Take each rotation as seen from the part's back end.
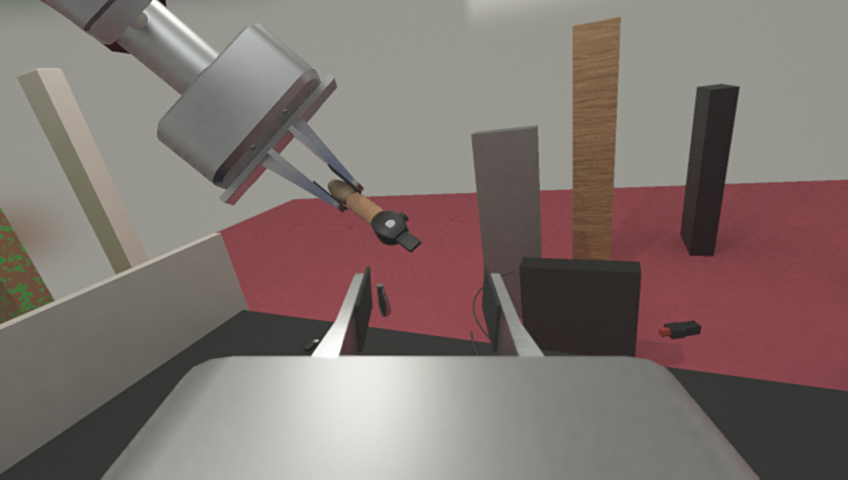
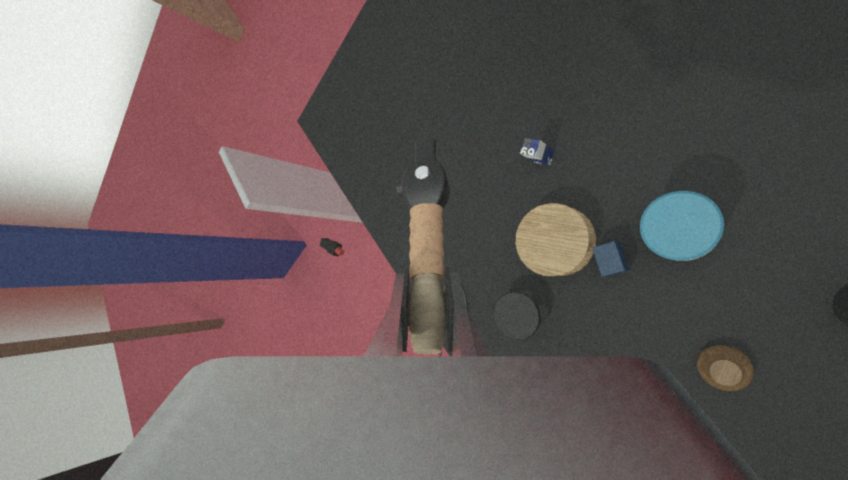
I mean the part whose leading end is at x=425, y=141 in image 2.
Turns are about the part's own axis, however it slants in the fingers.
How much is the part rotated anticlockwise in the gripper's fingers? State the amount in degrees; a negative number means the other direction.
14
